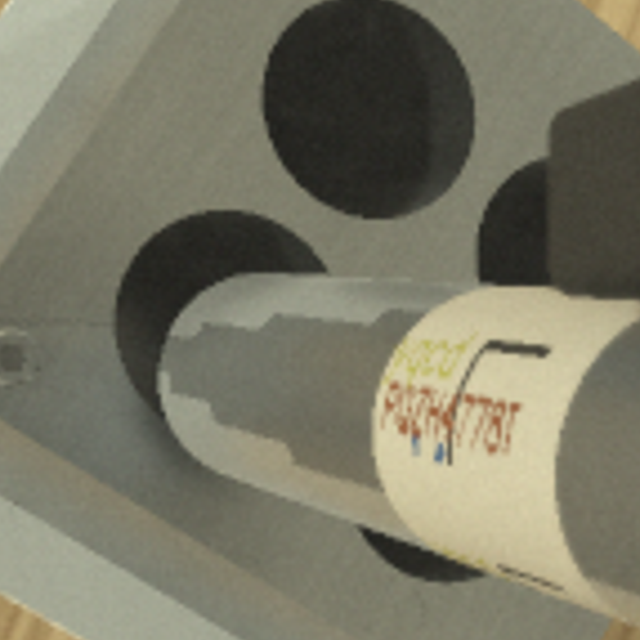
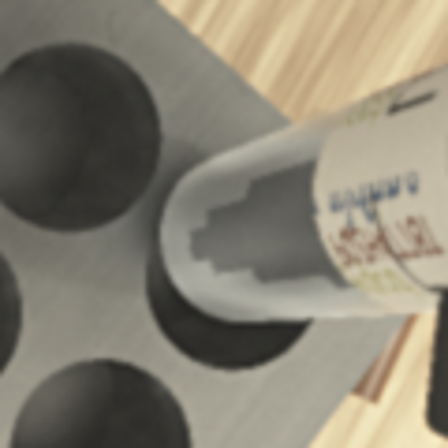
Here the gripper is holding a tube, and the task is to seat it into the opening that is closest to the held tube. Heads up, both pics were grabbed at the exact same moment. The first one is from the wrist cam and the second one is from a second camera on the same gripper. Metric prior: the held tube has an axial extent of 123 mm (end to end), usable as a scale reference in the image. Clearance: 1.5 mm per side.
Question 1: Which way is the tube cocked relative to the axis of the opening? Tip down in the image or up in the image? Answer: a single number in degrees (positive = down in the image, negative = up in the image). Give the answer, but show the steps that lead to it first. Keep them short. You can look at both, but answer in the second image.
Tip at (239, 237)
50 mm back along its center line: (380, 206)
If it were straight, that would be at (372, 262)
The difference has a component of 56.0 px up in the image
At about 10.29 px/mm, that's 56.0 / 10.29 = 5.4 mm
Its rear end leans asin(5.4 / 50) = 6° that way, so its tip points down in the image
So: 6
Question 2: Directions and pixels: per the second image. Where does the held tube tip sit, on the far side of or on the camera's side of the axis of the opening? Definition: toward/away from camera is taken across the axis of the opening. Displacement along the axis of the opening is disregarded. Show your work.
The second image: tip at (239, 237), opening at (235, 279)
The first image: tip at (261, 377), opening at (232, 326)
Let g be the gap along the axis, d the offset away from the second image's camera, and s the offset downward in the second image
s ≈ -5.3 mm
In the second image it looks -0.9 mm out along the axis: 0.27 g + 0.96 d + 0.05 s = -0.9
In the first image it looks 1.4 mm out along the axis: 0.3 g - 0.89 d + 0.35 s = 1.4
Solving: g = 4.8 mm, d = -2.0 mm
So: camera's side
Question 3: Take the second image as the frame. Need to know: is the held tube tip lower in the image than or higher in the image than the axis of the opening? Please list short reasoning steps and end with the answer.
Tip at (239, 237), opening at (235, 279)
Gap along the axis ≈ 4.9 mm
Pushed straight in, it lands at (229, 235)
Its miss has a component of 40.8 px up in the image
Scale that way ≈ 7.77 px/mm
Offset = 40.8 / 7.77 = 5.3 mm
So: higher
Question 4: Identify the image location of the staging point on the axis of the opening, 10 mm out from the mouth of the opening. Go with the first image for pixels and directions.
(262, 319)
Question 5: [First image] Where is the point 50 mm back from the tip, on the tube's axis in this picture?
(451, 416)
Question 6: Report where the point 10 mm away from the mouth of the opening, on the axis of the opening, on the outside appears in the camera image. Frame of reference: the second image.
(255, 284)
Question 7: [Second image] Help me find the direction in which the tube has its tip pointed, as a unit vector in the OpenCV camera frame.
[-0.48, 0.11, 0.87]
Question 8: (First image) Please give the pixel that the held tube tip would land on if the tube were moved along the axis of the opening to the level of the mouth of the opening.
(246, 379)
